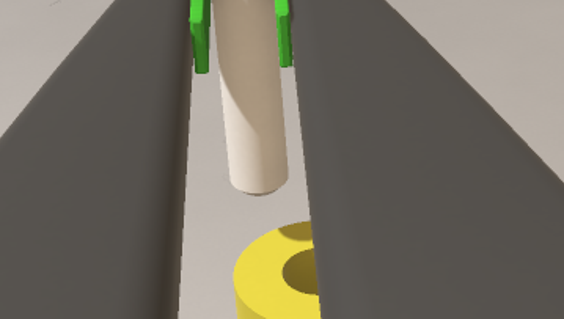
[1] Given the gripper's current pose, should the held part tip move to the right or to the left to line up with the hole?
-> Right

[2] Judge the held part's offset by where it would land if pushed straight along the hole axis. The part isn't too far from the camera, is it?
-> Yes, it is.

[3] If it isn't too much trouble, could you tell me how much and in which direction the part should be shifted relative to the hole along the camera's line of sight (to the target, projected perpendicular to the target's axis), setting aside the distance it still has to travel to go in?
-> 9 mm toward the camera

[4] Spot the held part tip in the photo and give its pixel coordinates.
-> (260, 185)

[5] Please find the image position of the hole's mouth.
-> (320, 270)

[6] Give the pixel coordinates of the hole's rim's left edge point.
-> (282, 273)

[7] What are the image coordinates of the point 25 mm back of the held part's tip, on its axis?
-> (243, 4)

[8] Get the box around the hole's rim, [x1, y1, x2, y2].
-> [282, 247, 358, 294]

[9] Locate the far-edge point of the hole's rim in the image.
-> (317, 247)

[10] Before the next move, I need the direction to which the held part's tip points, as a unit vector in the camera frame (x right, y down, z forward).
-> [0.09, 0.93, 0.36]

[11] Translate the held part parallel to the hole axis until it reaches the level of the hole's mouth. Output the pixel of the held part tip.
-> (264, 232)
